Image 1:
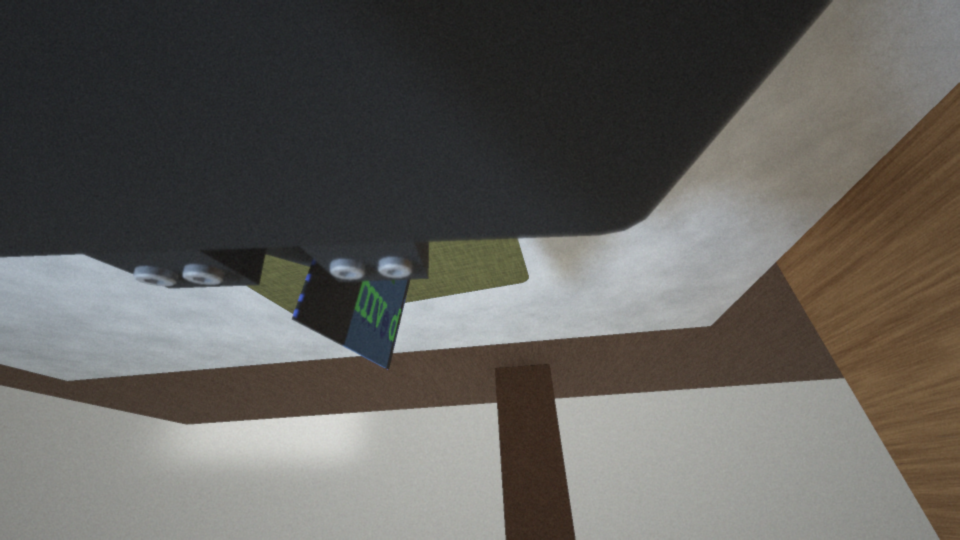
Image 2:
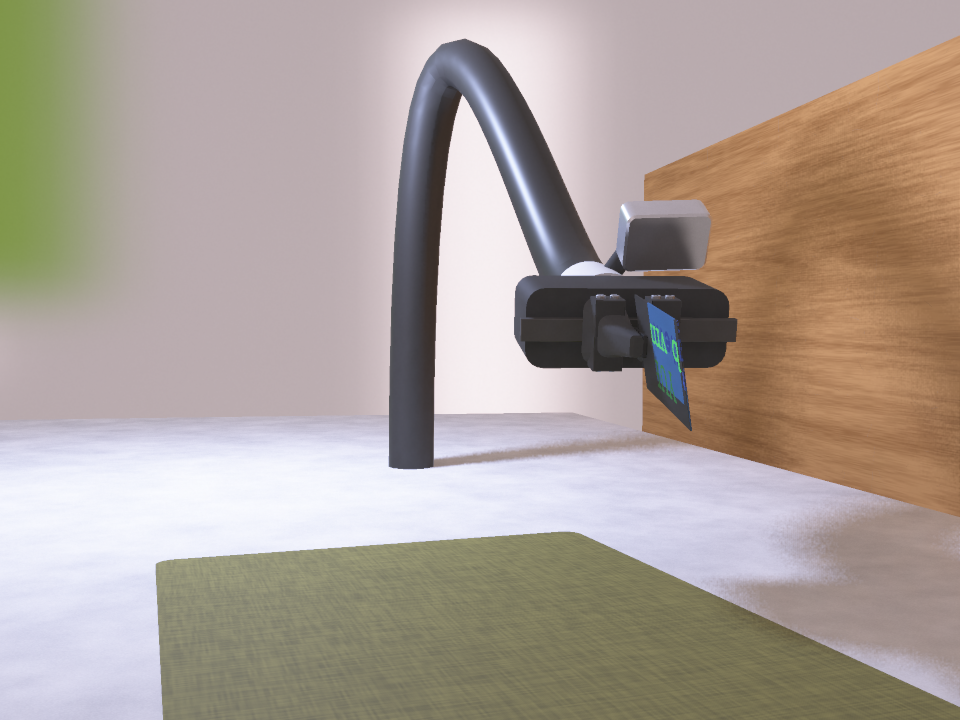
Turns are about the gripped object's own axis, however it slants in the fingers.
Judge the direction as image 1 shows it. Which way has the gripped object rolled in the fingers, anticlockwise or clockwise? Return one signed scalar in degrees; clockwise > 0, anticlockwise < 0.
11
